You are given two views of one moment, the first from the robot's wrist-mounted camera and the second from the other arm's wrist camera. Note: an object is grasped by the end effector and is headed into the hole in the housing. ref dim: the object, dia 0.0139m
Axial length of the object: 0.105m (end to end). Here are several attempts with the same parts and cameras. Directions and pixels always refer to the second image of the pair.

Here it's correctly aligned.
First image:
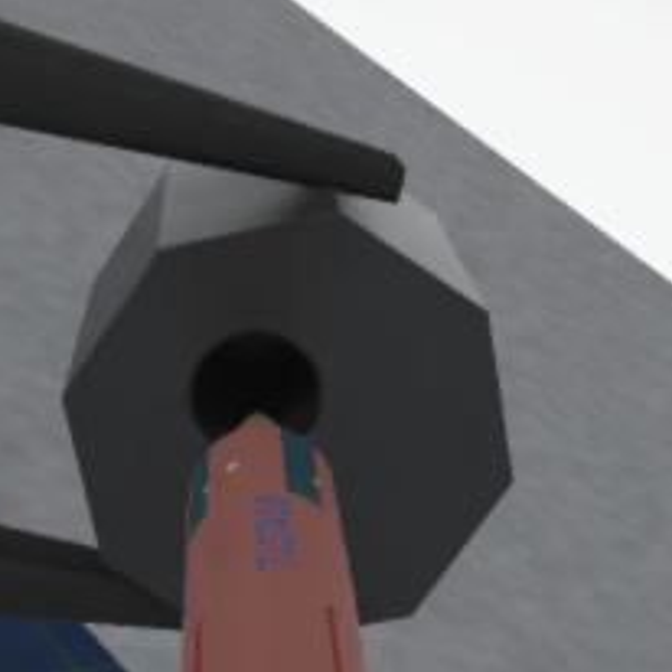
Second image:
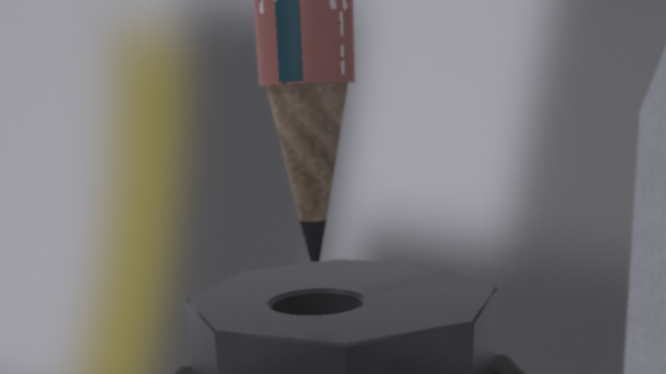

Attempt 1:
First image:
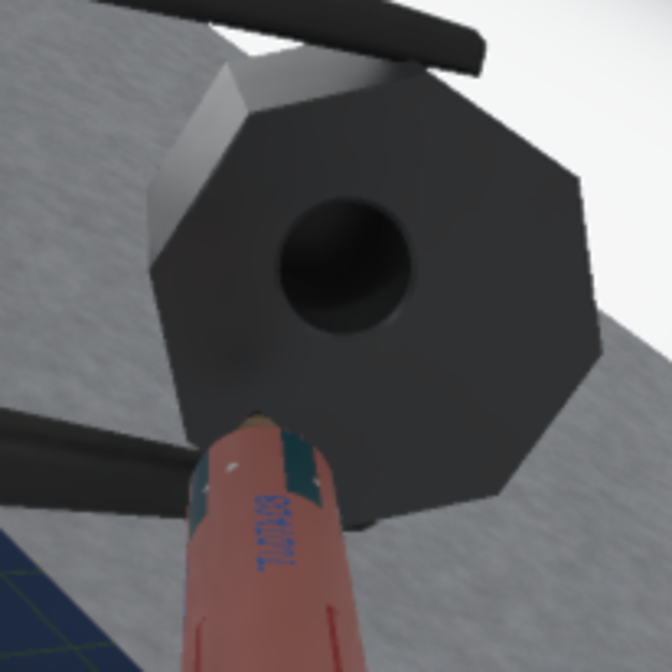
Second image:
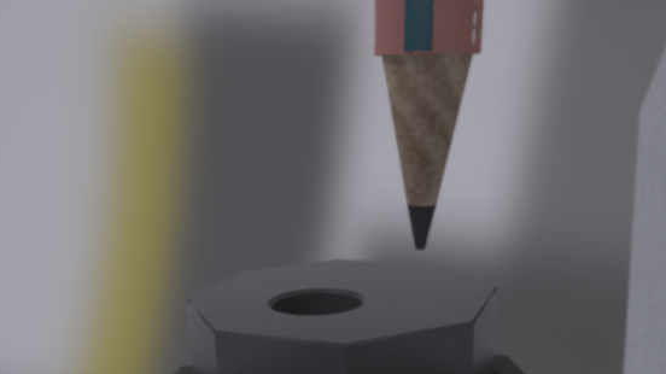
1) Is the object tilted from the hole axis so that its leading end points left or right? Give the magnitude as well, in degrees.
left, 1.6°

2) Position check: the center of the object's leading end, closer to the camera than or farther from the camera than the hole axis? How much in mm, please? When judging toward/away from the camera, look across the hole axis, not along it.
closer, 6.6 mm
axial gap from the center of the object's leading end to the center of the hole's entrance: 9.4 mm

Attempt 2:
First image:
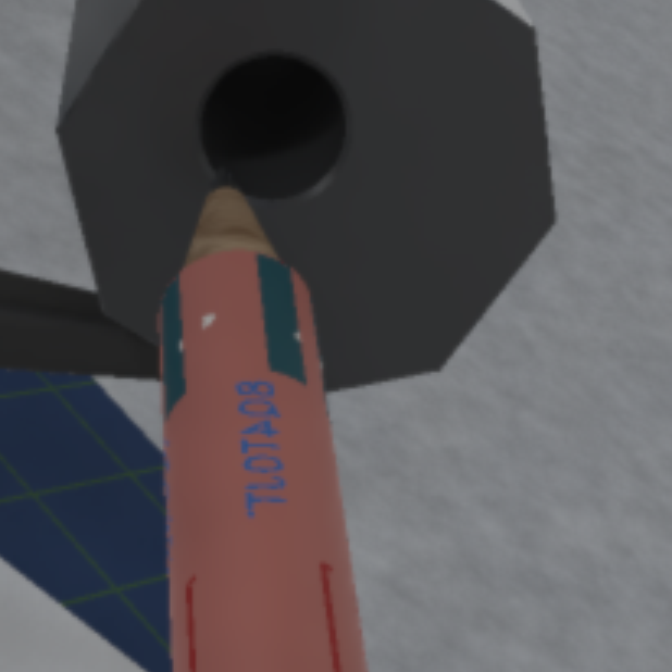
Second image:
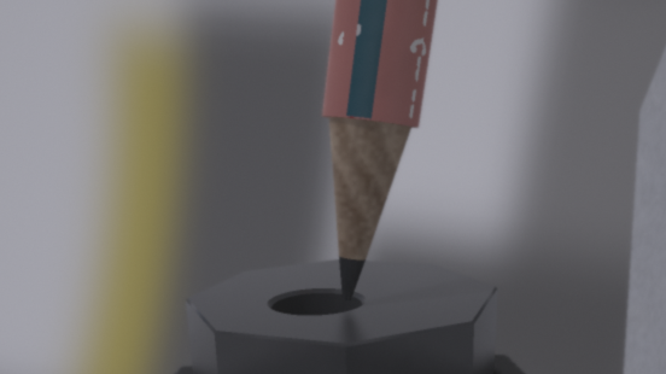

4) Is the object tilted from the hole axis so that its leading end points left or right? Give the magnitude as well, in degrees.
left, 9.2°

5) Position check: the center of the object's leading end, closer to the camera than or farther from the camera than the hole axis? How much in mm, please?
closer, 4.3 mm
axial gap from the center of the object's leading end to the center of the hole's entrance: 1.3 mm
